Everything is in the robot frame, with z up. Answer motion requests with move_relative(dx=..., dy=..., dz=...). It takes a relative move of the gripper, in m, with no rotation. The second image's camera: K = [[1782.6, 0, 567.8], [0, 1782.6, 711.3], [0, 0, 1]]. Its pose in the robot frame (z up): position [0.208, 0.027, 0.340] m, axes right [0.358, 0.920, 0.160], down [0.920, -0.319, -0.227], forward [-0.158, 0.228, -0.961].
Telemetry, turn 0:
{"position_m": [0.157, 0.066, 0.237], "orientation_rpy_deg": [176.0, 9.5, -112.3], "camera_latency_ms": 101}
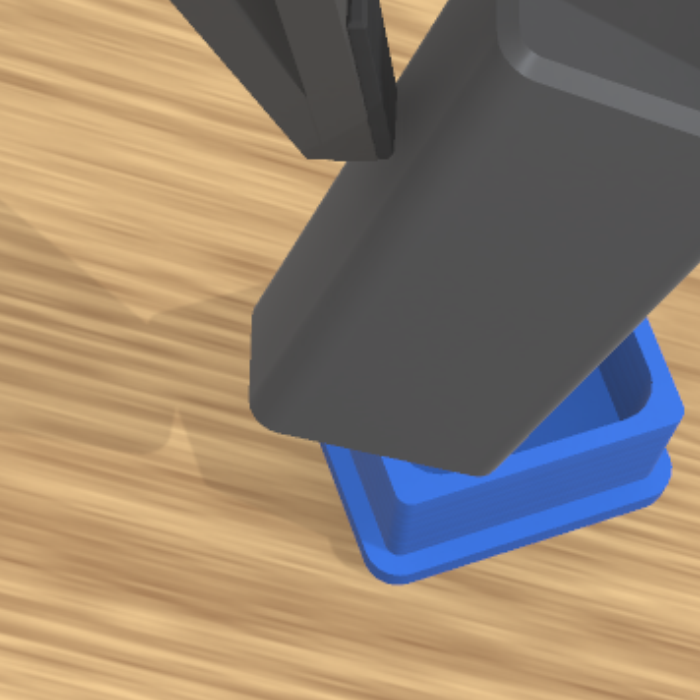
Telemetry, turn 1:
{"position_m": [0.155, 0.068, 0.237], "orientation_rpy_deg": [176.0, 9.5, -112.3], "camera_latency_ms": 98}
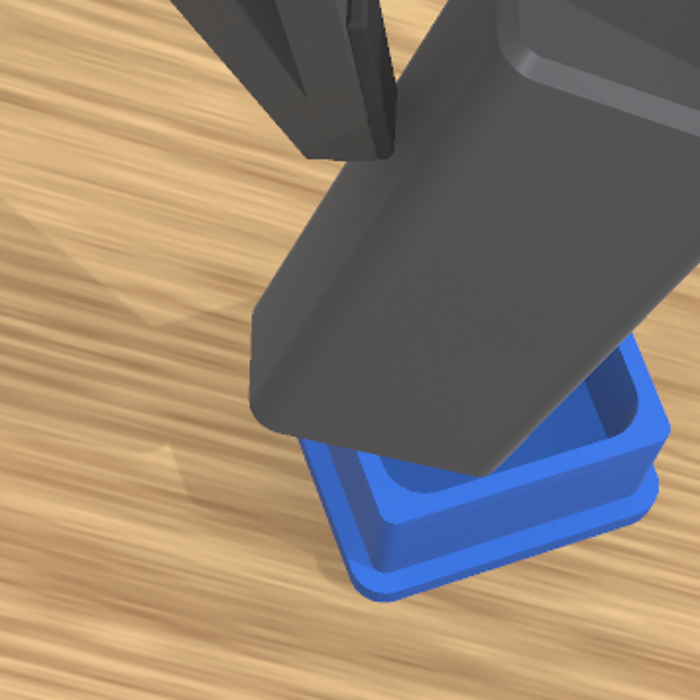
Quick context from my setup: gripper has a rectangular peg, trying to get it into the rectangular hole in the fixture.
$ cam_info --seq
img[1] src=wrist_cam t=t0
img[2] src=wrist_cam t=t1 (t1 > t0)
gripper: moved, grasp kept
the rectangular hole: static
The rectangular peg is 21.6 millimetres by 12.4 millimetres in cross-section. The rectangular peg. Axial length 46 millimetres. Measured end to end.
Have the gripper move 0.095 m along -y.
move_relative(dx=0.000, dy=-0.095, dz=0.000)
